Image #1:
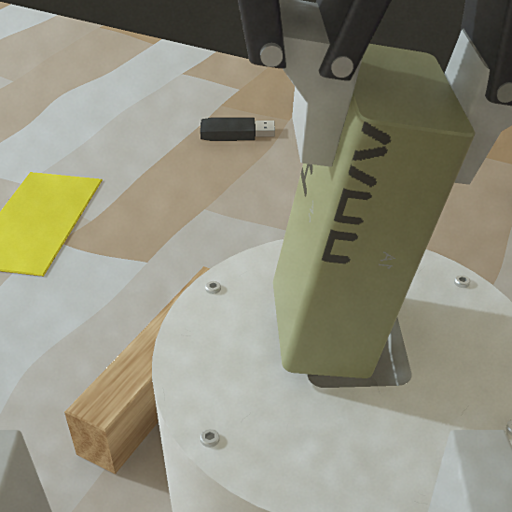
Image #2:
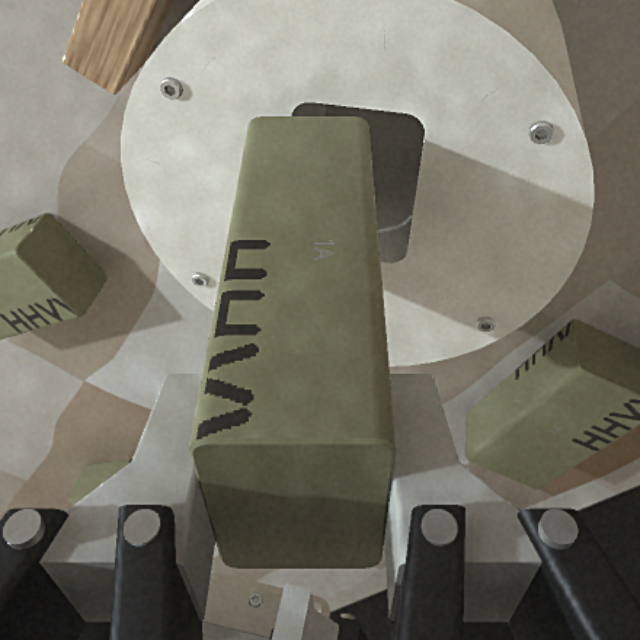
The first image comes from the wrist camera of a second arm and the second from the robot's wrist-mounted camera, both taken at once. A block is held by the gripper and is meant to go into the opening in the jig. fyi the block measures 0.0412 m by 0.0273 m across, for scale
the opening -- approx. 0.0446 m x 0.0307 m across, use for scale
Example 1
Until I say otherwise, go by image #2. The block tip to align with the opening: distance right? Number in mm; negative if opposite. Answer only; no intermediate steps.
9.9

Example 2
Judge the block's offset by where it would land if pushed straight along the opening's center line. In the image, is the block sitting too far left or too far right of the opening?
Left

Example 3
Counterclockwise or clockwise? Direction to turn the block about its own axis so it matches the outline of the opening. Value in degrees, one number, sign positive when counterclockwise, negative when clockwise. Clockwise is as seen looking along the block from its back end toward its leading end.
-2

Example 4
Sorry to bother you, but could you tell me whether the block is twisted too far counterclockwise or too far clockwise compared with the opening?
Counterclockwise

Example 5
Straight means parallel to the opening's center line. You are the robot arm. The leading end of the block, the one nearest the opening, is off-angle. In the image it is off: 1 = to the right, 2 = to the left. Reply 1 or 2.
2

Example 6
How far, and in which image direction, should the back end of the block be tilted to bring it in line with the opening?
10° to the left
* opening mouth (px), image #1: (352, 332)
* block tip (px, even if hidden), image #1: (320, 326)
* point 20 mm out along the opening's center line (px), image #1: (357, 283)
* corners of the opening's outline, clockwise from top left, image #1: (297, 286), (389, 283), (414, 385), (308, 388)
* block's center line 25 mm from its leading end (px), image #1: (340, 264)
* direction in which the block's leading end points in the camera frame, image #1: [-0.19, 0.73, 0.66]
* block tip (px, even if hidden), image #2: (310, 190)
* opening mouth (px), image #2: (352, 189)
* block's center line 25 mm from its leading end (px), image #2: (307, 260)
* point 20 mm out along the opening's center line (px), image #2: (338, 241)
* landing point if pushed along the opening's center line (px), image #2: (312, 183)
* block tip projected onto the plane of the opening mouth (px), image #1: (319, 332)
